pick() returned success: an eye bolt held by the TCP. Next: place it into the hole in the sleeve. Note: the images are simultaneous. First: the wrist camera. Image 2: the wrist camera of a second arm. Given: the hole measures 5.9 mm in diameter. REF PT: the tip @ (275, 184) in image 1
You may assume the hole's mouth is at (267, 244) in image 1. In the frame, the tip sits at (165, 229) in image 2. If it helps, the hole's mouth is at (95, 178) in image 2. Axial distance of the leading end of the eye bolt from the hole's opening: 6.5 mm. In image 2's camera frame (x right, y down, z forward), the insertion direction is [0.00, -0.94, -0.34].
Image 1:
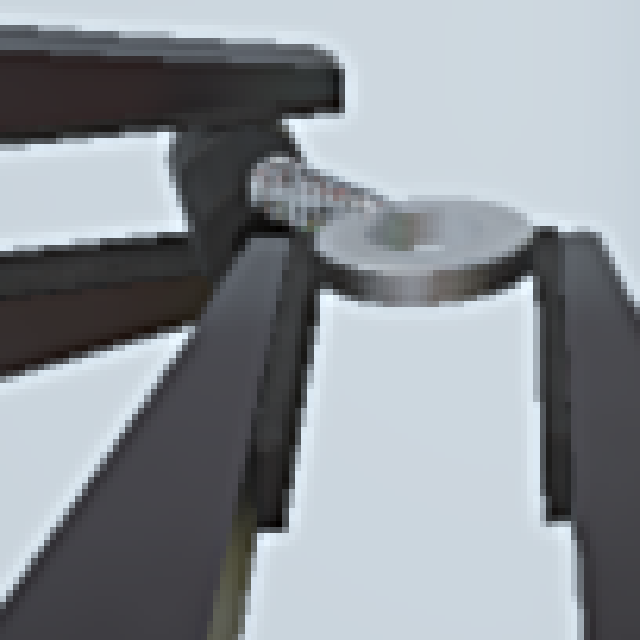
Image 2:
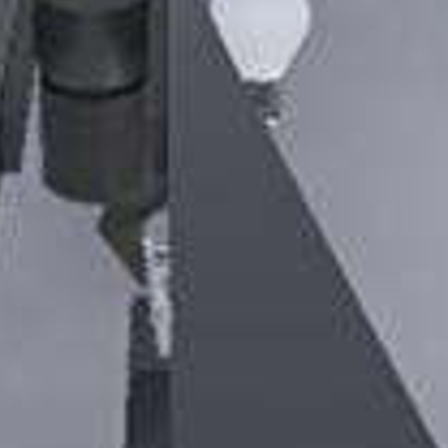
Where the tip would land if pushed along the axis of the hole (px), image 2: (165, 178)
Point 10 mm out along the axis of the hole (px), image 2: (96, 257)
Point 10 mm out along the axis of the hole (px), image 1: (285, 287)
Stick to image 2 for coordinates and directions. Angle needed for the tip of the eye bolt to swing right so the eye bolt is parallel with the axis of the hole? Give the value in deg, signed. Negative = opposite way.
+3
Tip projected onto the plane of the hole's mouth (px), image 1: (264, 158)
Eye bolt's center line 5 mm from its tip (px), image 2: (167, 256)
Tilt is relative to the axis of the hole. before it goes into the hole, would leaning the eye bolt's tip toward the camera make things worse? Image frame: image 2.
yes
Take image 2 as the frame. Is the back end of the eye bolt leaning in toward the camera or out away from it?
away
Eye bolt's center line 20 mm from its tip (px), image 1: (412, 243)
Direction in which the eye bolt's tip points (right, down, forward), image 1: [-0.62, -0.19, 0.76]
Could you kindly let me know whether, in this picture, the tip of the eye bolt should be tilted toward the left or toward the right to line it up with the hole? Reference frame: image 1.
The tip should be tilted toward the right.
